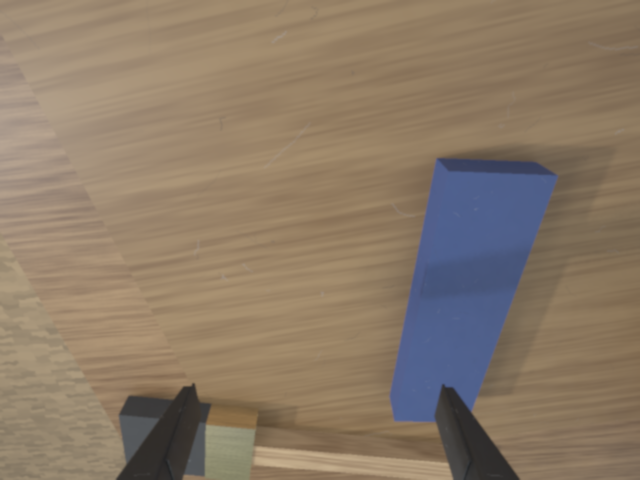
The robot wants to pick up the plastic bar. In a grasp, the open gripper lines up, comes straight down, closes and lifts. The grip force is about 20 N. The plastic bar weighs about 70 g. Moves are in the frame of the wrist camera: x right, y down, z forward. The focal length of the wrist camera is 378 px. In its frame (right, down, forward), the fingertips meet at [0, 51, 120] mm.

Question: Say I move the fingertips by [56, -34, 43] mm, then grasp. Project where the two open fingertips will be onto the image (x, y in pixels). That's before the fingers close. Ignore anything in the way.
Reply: [359, 277] and [535, 279]

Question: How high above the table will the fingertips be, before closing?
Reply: 5 mm

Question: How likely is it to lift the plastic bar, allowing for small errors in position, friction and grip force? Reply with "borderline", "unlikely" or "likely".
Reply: likely

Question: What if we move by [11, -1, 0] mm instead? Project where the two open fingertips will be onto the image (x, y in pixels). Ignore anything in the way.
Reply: [232, 395] and [471, 396]

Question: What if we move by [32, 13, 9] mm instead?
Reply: [302, 426] and [523, 427]
